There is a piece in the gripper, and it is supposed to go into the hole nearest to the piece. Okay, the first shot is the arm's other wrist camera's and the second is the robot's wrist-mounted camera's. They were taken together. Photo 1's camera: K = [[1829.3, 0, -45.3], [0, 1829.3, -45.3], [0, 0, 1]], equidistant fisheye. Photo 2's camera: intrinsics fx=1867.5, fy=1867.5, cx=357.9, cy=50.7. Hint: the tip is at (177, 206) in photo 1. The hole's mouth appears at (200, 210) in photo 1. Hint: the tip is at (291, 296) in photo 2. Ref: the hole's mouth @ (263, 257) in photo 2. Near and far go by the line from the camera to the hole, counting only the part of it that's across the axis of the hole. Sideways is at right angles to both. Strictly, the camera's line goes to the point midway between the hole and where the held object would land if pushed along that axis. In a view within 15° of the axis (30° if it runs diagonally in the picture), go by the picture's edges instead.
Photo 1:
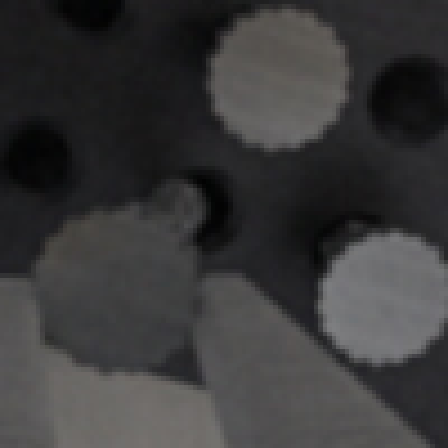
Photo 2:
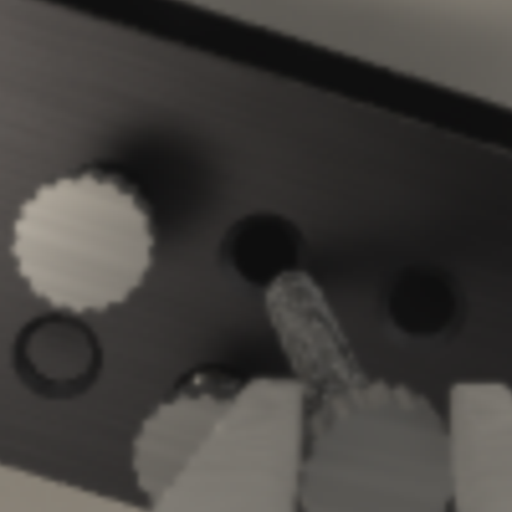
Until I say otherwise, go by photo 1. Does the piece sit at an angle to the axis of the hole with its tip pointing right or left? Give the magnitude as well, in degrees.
11 degrees right
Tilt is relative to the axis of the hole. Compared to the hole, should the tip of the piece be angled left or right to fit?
Left.
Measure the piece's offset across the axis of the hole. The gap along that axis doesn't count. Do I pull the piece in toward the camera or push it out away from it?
Push it out away from the camera, 3.6 mm.
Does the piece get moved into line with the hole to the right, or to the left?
right
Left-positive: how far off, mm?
2.1 mm
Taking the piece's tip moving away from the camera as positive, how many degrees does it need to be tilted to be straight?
-10°
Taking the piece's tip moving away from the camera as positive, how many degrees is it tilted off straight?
10°
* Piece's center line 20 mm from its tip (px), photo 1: (150, 244)
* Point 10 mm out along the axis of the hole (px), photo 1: (212, 236)
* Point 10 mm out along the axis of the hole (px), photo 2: (257, 284)
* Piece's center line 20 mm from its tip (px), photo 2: (330, 375)
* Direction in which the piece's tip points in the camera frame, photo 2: [-0.22, -0.26, 0.94]
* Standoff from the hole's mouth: 0.68 cm
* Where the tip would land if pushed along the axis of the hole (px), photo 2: (294, 277)
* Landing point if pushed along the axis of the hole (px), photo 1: (169, 190)
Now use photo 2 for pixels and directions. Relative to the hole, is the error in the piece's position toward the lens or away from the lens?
Away from the lens
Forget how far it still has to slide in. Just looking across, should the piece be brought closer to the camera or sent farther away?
closer
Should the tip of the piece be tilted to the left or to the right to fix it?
The tip should be tilted to the right.
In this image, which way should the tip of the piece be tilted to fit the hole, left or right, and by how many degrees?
Right, 15 degrees
